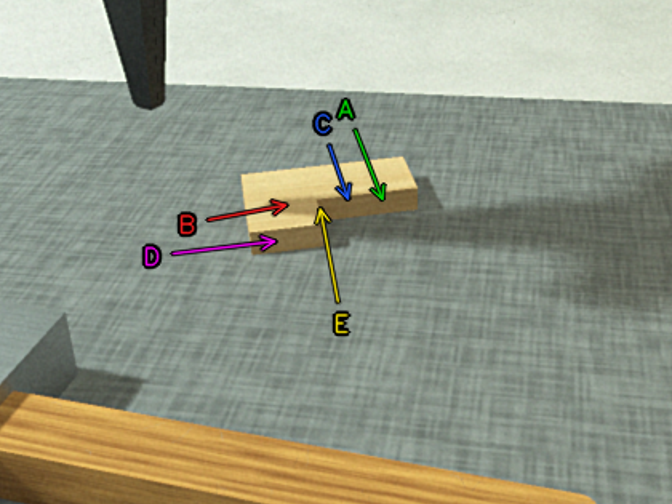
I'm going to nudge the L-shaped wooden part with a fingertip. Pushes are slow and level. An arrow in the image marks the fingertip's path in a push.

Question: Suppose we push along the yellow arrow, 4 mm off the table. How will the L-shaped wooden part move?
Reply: It slides along with almost no turn.
